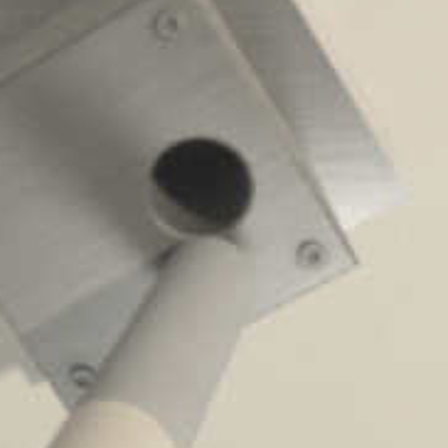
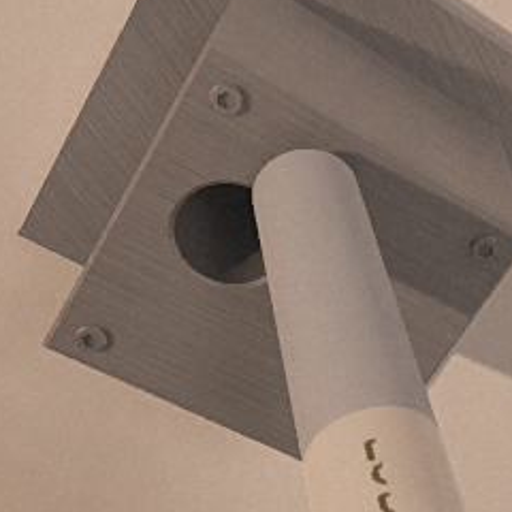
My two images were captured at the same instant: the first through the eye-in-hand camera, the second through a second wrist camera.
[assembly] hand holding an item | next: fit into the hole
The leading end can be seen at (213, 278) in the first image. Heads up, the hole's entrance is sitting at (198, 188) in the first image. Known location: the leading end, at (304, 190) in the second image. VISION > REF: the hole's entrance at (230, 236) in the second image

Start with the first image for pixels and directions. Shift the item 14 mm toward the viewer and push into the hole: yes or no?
No. Swing the item's rear end 16 degrees to the right, pivoting on its leading end. Then make that move, and push it straight in.
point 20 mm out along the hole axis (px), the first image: (204, 230)
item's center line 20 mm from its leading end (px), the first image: (181, 336)
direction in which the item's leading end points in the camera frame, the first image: [0.35, -0.26, 0.90]
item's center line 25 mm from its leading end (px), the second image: (333, 301)
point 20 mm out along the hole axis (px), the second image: (212, 299)
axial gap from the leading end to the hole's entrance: 3 mm
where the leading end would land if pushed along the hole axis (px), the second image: (306, 183)
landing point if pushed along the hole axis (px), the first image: (212, 271)

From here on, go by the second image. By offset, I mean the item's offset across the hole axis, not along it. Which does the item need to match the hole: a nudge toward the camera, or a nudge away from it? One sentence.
It needs a nudge away from the camera.

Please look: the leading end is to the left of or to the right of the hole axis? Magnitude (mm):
9 mm right

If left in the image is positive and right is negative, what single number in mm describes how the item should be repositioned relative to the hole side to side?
+9 mm
